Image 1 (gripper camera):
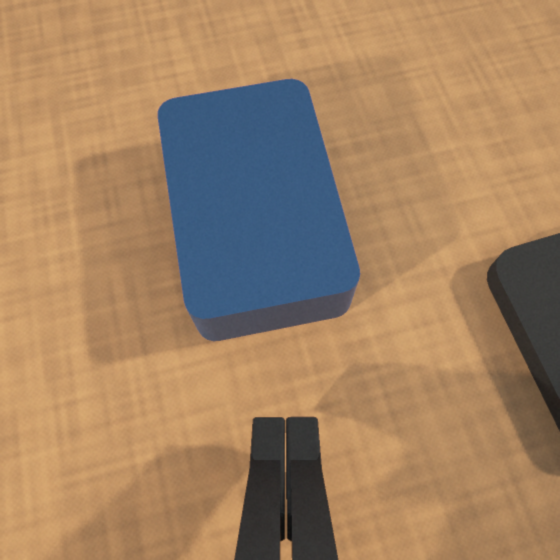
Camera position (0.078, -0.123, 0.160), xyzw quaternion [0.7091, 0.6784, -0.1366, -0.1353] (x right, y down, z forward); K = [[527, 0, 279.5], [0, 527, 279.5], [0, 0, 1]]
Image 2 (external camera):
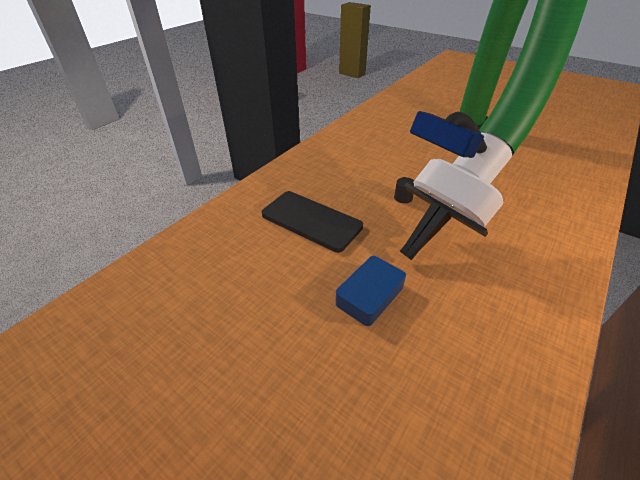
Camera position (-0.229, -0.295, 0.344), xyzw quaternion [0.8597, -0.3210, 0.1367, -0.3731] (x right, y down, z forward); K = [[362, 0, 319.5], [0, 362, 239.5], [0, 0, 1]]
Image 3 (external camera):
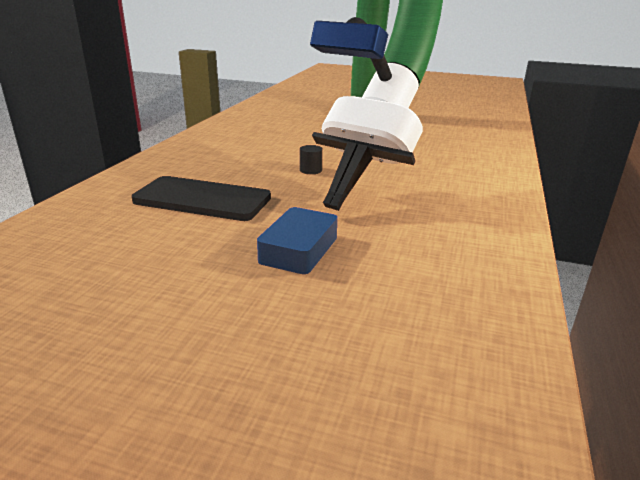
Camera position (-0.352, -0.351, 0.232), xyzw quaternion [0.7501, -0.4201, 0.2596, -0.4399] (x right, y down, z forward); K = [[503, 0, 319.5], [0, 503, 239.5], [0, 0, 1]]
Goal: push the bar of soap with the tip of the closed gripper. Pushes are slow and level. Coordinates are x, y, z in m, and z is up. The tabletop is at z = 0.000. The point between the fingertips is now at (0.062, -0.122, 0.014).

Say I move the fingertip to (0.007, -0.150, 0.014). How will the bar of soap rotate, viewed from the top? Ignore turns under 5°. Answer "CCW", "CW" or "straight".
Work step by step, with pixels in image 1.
The push goes from (285, 429) to (187, 247).
In image 1, it goes mostly up.
The center of mass is at (253, 206). Projected to the push's height, it's at (253, 201).
The push's line passes left of the center of mass.
Pushing up, left of the center of mass, turns it clockwise.
Answer: CW

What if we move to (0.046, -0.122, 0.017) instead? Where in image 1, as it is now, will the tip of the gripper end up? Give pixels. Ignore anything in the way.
(282, 370)

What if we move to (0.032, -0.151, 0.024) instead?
(175, 317)
